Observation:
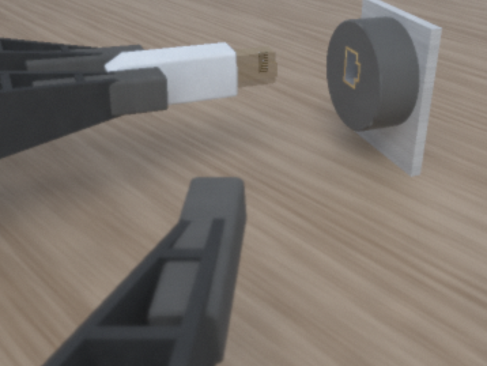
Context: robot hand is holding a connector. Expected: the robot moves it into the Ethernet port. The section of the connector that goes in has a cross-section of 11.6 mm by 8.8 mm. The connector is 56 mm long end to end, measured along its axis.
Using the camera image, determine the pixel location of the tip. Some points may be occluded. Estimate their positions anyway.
(272, 64)
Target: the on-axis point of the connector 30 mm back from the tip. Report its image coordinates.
(189, 74)
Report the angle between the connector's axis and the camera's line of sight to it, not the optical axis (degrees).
70.1°
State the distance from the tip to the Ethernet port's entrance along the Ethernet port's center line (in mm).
30 mm
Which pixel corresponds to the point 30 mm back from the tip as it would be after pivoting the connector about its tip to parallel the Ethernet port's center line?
(190, 73)
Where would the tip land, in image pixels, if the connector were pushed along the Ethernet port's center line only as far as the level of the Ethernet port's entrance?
(346, 56)
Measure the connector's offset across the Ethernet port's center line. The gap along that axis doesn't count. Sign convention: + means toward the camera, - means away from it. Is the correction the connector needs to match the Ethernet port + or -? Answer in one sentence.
The correction is +.
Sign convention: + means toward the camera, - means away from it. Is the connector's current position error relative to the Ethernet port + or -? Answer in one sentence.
The error is -.
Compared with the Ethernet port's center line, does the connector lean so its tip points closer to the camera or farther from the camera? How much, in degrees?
closer, 2.1°
